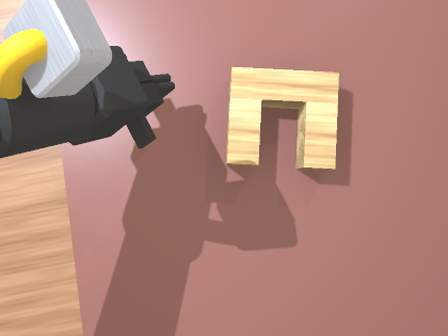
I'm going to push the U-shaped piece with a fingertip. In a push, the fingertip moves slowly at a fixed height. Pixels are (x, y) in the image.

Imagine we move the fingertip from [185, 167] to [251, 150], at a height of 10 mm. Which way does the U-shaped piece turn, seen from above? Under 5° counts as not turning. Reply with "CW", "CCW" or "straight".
CCW
